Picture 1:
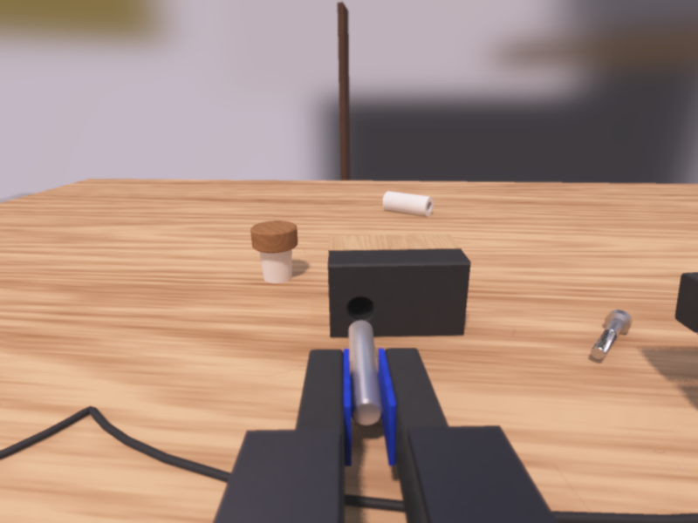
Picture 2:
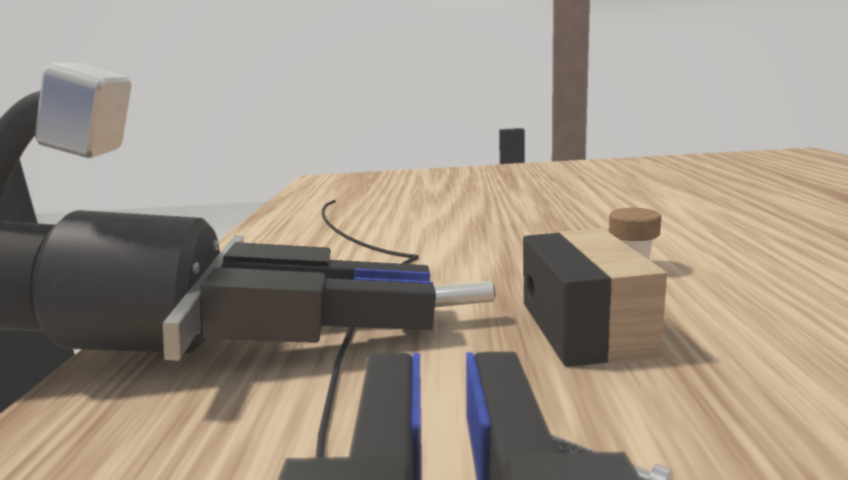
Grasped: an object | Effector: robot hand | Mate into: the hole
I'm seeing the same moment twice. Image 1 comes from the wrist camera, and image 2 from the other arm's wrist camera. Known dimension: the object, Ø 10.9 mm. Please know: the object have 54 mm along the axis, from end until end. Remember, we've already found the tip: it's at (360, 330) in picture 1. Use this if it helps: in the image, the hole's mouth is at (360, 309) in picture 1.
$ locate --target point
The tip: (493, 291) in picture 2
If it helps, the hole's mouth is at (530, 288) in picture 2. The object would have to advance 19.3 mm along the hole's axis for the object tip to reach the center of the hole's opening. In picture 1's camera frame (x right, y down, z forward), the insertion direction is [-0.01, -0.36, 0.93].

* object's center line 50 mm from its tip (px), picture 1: (366, 405)
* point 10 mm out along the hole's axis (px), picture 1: (361, 319)
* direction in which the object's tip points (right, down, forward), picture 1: [-0.01, -0.36, 0.93]
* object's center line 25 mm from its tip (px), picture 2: (445, 295)
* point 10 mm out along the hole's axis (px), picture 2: (511, 289)
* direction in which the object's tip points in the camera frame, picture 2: [0.99, -0.09, 0.07]
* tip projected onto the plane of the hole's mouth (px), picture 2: (530, 287)
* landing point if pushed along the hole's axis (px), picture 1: (359, 310)
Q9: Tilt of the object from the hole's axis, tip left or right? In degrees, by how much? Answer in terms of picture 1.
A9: right, 0.1°
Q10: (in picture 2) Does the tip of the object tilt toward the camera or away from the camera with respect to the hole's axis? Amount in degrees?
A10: toward, 0.1°
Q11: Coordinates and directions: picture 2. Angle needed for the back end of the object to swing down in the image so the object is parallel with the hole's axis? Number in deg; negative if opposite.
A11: 0.0
